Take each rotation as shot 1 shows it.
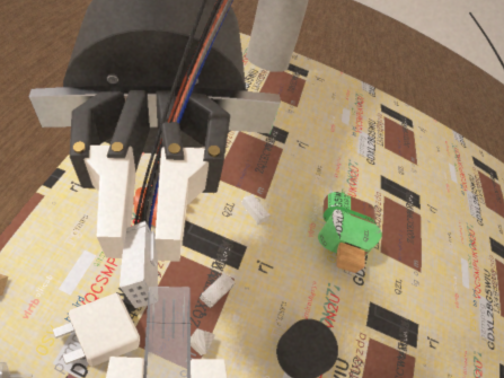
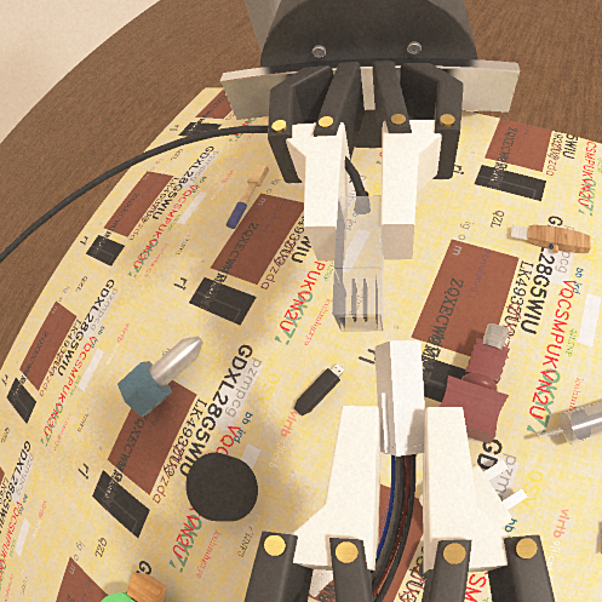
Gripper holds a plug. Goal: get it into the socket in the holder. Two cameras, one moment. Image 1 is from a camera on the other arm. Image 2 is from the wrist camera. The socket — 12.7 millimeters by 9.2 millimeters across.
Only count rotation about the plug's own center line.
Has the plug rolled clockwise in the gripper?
No
